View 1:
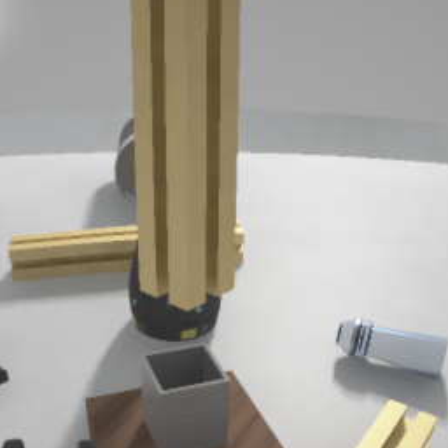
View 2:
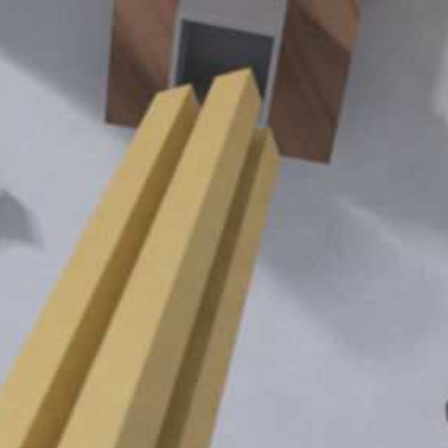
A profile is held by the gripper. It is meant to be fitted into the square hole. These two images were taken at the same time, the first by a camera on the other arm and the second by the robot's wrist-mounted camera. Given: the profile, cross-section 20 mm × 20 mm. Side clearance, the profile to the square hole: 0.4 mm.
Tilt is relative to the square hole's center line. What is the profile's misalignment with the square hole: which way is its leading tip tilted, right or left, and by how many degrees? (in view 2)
Right, 3 degrees
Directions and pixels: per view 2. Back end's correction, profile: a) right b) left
a
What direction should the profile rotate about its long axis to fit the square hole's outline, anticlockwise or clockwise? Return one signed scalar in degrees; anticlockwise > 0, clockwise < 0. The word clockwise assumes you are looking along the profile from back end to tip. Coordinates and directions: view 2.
-27
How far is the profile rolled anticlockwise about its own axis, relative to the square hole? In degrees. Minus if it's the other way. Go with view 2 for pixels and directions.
27
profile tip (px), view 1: [187, 289]
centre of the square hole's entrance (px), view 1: [184, 367]
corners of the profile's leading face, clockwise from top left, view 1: [139, 290], [186, 270], [234, 289], [187, 311]
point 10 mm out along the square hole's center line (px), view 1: [183, 341]
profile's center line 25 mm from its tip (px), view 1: [186, 210]
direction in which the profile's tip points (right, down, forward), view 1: [0.00, 0.84, 0.54]
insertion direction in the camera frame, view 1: [-0.01, 0.82, 0.58]
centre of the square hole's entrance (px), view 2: [222, 72]
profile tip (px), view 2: [219, 126]
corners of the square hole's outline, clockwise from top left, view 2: [181, 18], [274, 36], [260, 124], [171, 107]
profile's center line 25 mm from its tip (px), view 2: [200, 177]
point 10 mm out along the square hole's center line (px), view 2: [217, 89]
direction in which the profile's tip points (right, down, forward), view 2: [0.07, -0.58, 0.81]
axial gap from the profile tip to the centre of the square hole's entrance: 30 mm
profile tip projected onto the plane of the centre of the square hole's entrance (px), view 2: [233, 74]
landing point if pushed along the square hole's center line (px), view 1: [186, 371]
